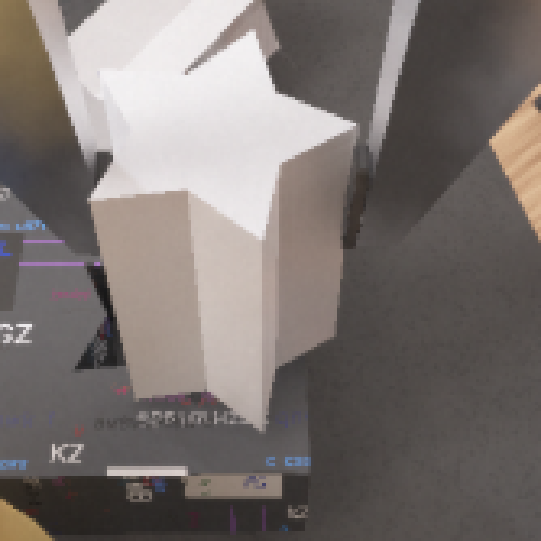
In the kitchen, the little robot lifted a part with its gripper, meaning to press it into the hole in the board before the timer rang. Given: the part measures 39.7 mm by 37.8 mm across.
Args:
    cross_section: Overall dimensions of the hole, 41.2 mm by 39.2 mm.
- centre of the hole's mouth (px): (167, 314)
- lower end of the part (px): (225, 339)
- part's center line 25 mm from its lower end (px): (221, 266)
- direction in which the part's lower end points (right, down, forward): [0.00, 0.54, 0.84]
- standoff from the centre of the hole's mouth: 3 mm
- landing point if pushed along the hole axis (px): (226, 347)
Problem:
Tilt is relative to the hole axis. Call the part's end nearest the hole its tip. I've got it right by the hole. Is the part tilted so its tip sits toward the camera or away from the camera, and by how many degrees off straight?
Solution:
Tip away from the camera, 3°
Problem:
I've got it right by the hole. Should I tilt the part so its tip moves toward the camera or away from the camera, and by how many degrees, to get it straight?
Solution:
Tip toward the camera, 3°
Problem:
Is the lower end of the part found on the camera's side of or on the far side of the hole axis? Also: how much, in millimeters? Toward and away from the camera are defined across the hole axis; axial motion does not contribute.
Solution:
9 mm to the camera's side
